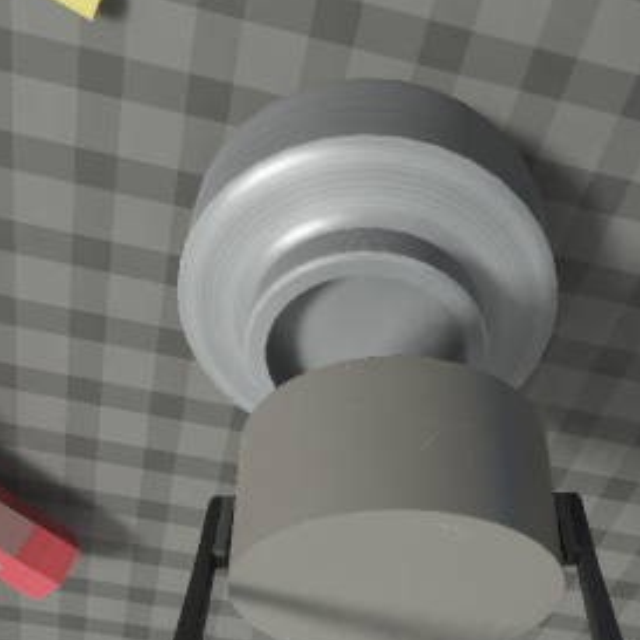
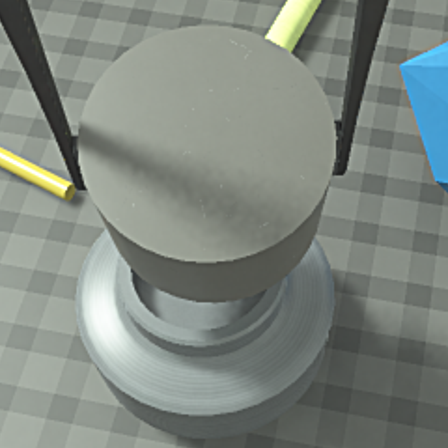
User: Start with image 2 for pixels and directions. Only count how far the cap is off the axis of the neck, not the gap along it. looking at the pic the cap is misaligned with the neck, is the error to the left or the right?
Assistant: to the right

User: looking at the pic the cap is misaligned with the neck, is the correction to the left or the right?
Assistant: to the left

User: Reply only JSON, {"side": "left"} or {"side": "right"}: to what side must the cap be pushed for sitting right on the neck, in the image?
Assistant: {"side": "left"}

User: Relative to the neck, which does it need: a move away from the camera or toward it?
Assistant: toward

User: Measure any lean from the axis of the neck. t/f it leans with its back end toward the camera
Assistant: true

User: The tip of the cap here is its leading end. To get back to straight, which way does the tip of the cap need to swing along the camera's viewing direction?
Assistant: Toward the camera

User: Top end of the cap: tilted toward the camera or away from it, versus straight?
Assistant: Toward
